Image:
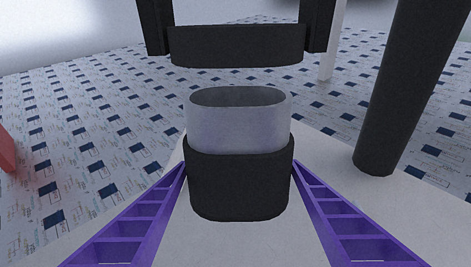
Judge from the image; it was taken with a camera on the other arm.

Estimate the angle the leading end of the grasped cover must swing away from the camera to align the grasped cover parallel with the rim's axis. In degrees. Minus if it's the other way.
0.0

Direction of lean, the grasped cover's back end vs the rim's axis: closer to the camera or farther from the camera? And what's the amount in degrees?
0.0 degrees

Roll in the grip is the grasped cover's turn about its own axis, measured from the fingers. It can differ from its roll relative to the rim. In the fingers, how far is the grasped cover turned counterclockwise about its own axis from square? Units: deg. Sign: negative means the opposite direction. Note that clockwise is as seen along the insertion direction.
0.0

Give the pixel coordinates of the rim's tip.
[237, 95]

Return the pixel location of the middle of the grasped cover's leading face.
[236, 59]

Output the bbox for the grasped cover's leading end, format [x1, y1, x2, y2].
[171, 52, 302, 68]

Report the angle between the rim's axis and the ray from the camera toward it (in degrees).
72.9

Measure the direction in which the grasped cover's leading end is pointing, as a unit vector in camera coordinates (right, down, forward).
[0.02, 0.89, 0.45]

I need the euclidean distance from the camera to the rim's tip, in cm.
10.7 cm

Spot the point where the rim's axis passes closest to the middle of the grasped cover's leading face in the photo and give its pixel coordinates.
[236, 59]
